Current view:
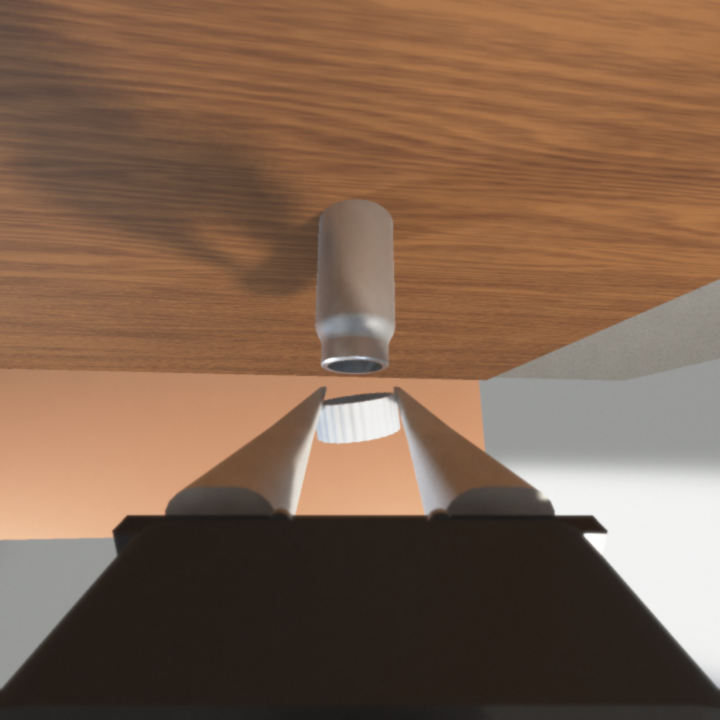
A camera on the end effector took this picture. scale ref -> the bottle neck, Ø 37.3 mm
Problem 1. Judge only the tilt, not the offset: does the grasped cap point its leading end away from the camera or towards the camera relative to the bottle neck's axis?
Towards
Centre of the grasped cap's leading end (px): (354, 398)
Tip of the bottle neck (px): (354, 366)
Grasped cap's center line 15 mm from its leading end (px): (358, 426)
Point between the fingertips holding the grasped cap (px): (359, 389)
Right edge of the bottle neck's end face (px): (387, 367)
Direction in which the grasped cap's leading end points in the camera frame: [-0.13, -0.99, 0.01]
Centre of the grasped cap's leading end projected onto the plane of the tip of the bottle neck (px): (354, 366)
